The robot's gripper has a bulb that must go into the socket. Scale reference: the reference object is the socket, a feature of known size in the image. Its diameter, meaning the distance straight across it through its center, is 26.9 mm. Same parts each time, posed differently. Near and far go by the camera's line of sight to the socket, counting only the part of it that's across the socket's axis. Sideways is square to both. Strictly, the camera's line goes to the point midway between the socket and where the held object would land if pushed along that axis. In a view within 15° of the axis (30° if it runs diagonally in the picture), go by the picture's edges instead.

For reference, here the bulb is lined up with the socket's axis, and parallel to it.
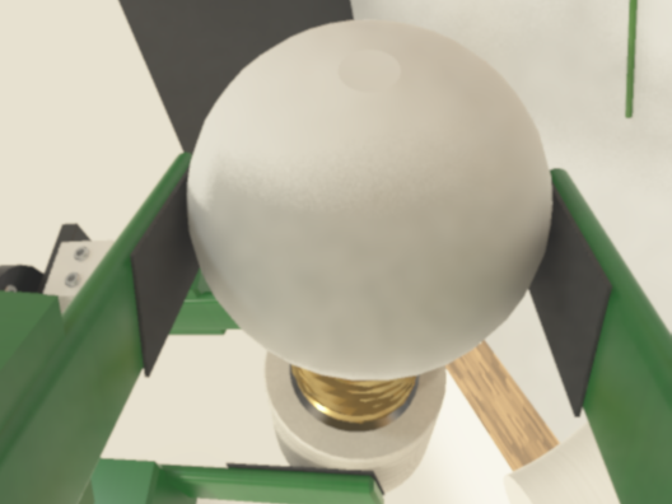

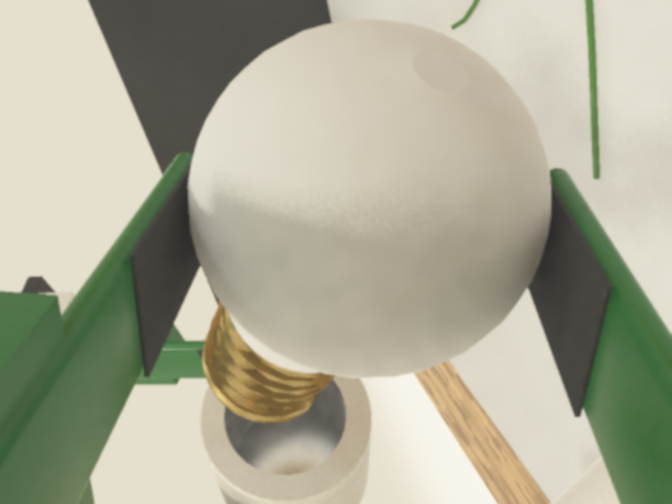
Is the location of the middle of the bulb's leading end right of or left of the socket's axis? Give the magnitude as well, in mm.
3 mm left
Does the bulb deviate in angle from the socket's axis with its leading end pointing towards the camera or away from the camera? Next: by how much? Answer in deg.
7° away
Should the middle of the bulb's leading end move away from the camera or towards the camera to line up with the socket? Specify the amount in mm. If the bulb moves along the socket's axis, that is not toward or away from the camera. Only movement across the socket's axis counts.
3 mm towards
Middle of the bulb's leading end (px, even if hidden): (262, 363)
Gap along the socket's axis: 18 mm

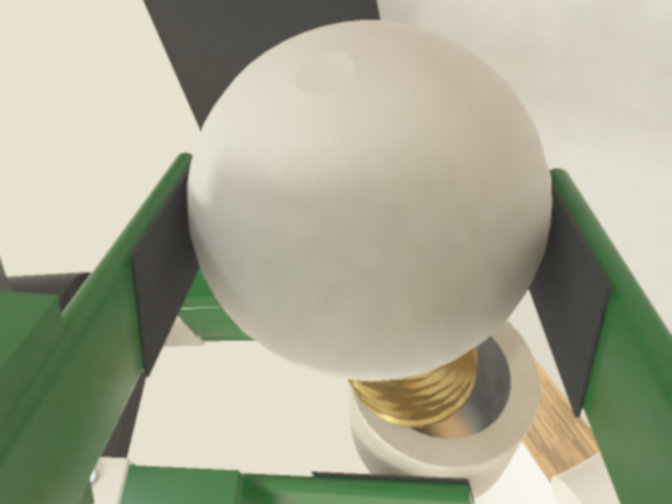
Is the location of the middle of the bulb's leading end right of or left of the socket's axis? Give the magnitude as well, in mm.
6 mm left
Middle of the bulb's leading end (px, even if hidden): (412, 366)
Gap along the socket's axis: 2 mm

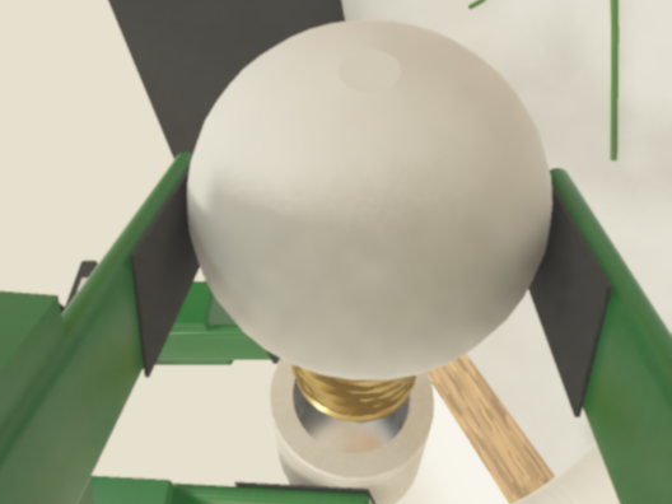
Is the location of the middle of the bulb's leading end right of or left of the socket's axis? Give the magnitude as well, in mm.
0 mm
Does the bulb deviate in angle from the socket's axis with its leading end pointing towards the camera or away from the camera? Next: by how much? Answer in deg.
3° away
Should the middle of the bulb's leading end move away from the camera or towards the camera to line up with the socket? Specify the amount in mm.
2 mm away
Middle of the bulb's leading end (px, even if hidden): (353, 362)
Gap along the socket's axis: 20 mm

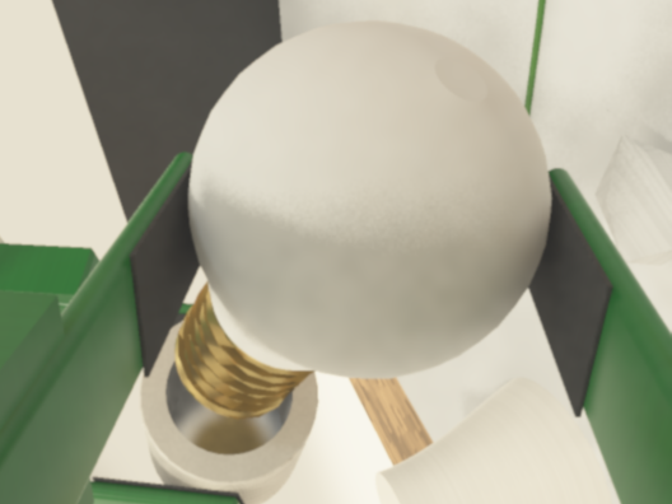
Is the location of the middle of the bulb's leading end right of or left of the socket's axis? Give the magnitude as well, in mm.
0 mm
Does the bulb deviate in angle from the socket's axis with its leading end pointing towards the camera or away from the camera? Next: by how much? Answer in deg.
3° towards
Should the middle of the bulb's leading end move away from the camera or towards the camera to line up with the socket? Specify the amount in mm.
3 mm towards
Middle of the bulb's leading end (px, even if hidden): (233, 357)
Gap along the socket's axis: 10 mm

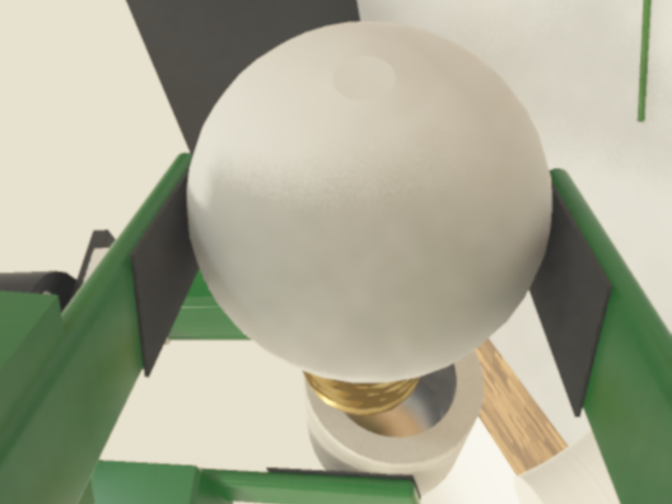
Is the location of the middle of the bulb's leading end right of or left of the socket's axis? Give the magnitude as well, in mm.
7 mm left
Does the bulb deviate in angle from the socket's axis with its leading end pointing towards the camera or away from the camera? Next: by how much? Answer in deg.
2° away
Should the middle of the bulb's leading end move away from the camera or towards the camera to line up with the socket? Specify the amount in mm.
0 mm
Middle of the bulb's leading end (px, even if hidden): (360, 355)
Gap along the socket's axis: 6 mm

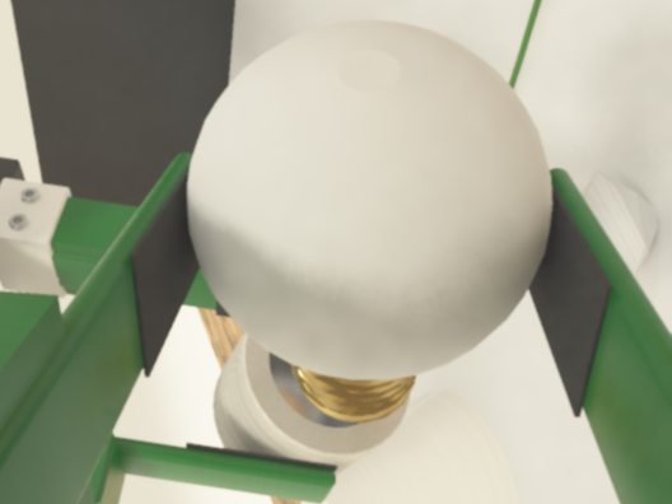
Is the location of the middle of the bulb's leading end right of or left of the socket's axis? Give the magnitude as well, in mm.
3 mm right
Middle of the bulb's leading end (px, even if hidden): (353, 362)
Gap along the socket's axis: 6 mm

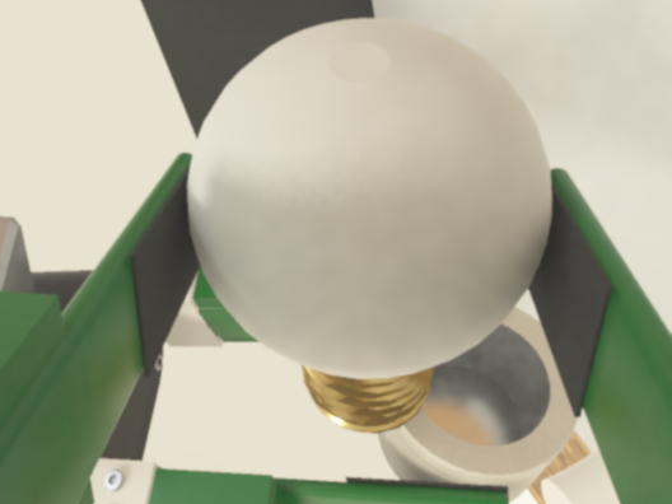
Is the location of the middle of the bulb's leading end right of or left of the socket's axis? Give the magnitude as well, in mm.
21 mm left
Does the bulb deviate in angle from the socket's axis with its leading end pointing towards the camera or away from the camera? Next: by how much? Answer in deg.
2° towards
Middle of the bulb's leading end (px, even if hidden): (366, 373)
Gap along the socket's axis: 1 mm
